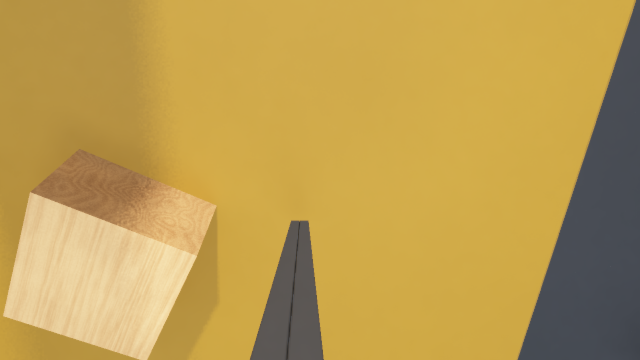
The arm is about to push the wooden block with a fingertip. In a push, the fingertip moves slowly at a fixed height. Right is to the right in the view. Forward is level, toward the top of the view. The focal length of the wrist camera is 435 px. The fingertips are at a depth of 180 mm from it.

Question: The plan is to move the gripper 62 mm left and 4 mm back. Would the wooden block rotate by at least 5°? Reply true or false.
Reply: true

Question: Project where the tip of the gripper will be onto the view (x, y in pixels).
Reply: (152, 240)

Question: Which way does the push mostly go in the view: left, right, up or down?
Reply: left

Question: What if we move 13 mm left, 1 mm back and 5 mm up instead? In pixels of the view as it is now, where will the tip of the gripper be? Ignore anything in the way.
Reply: (268, 241)

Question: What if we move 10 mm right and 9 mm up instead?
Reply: (325, 247)

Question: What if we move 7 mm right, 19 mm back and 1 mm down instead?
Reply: (317, 266)

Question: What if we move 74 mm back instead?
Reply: (303, 354)
